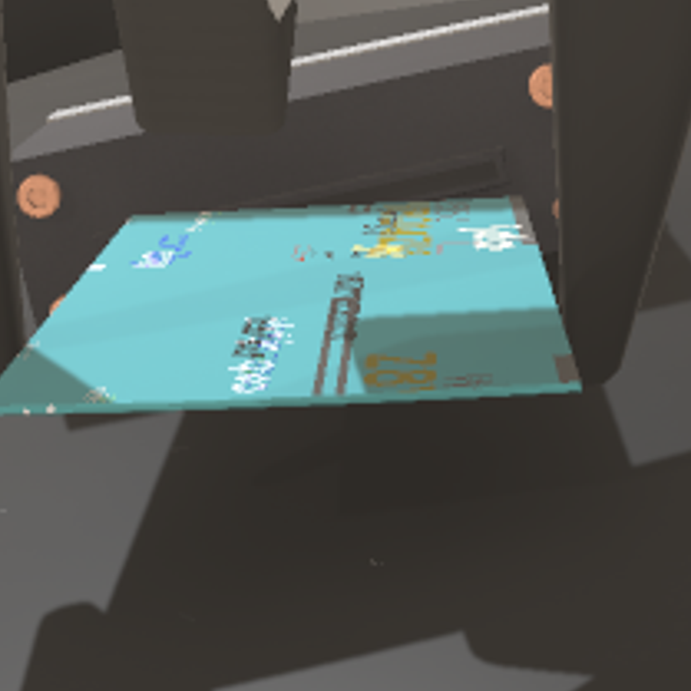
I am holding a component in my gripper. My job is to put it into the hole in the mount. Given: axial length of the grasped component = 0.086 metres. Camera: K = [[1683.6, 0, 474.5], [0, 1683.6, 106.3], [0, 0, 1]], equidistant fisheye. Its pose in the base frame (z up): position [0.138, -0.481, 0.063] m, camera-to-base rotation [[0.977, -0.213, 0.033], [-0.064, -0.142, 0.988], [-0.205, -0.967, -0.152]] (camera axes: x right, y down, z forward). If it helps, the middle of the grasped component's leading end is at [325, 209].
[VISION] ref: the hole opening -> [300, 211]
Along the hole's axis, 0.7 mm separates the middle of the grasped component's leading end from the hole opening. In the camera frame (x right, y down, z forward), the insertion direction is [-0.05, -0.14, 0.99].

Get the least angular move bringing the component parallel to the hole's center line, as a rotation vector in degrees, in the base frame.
[1, 0, 1]
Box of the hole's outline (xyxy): [104, 159, 500, 261]
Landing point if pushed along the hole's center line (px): [326, 208]
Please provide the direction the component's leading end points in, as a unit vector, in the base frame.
[0.03, 1.00, -0.01]
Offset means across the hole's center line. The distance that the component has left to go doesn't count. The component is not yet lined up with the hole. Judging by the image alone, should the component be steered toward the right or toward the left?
Toward the left
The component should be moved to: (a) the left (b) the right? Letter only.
a
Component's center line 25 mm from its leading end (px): [314, 249]
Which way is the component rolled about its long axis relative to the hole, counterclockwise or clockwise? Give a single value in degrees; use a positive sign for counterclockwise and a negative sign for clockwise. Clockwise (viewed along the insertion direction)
-9
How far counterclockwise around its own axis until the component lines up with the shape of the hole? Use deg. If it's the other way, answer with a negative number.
9
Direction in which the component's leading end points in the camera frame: [-0.03, -0.14, 0.99]
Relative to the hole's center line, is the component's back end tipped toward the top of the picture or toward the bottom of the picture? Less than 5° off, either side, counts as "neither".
neither
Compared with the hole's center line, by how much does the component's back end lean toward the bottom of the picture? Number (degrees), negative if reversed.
0
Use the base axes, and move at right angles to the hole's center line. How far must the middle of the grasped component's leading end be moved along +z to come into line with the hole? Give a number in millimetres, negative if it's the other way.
0.3
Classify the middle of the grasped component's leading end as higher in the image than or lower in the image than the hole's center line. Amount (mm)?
Higher, 0.4 mm
